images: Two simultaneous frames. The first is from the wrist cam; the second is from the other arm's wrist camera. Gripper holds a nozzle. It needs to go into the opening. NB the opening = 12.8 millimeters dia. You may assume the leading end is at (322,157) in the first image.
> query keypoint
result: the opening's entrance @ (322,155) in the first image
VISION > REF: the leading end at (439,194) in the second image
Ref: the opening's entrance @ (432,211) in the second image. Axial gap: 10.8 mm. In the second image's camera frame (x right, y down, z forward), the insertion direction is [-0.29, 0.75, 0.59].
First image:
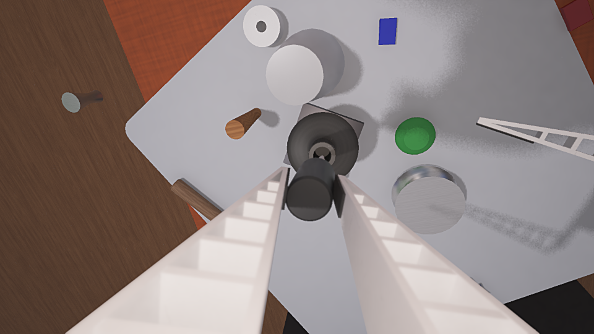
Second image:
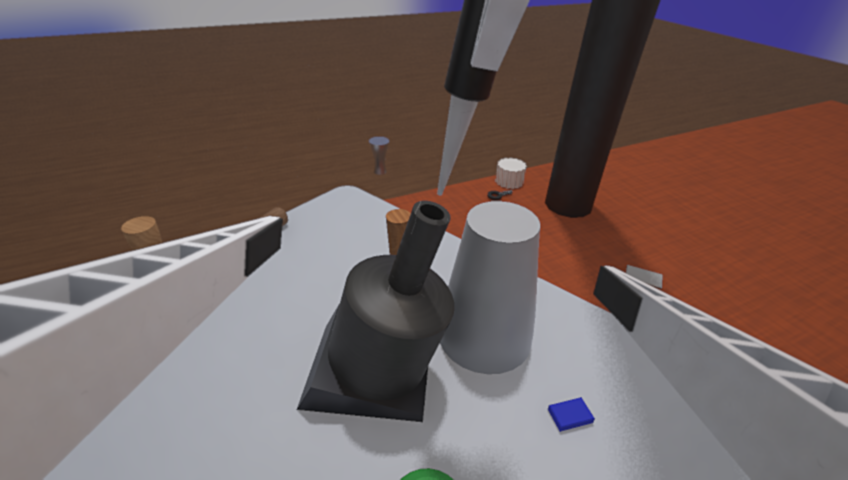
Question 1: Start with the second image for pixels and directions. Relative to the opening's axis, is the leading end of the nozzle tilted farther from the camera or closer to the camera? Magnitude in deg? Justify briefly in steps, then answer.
Leading end at (439,194)
50 mm back along its center line: (467,89)
If it were straight, that would be at (477,93)
The difference has a component of 0.6 px farther from the camera
At about 0.76 px/mm, that's 0.6 / 0.76 = 0.8 mm
Its back end leans asin(0.8 / 50) = 1° that way, so its leading end points closer to the camera
Answer: 1° closer
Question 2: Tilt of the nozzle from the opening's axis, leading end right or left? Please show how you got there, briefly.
Leading end at (439,194)
50 mm back along its center line: (467,89)
If it were straight, that would be at (477,93)
The difference has a component of 11.6 px left
At about 2.46 px/mm, that's 11.6 / 2.46 = 4.7 mm
Its back end leans asin(4.7 / 50) = 5° that way, so its leading end points right
Answer: Right
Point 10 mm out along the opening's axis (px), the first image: (322,157)
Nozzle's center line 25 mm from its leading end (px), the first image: (319,165)
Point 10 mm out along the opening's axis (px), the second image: (438,195)
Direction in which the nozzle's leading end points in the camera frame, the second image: [-0.20, 0.79, 0.58]
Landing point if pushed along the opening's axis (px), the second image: (432,212)
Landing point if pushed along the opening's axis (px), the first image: (322,155)
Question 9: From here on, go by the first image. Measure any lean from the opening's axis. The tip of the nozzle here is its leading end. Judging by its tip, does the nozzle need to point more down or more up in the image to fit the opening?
down
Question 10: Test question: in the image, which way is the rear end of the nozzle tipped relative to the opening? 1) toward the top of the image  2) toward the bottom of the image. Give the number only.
2
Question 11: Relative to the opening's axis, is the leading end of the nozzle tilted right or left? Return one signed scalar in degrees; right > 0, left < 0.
3
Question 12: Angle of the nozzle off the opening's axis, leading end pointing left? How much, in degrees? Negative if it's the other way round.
-3
